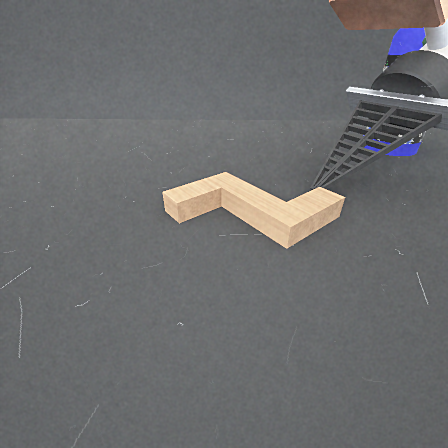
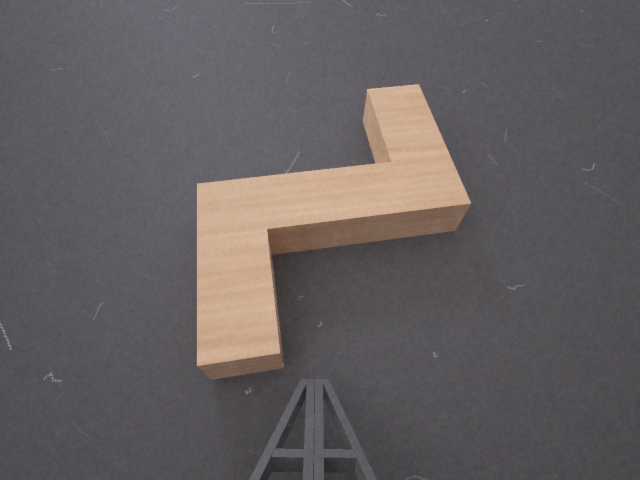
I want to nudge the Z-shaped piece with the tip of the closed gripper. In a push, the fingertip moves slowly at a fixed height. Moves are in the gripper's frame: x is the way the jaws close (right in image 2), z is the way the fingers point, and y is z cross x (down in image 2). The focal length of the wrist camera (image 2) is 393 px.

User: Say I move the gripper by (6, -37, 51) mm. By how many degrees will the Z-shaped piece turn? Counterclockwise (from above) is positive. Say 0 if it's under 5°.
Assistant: 0

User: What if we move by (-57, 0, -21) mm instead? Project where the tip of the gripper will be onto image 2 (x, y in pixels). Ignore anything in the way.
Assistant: (76, 446)
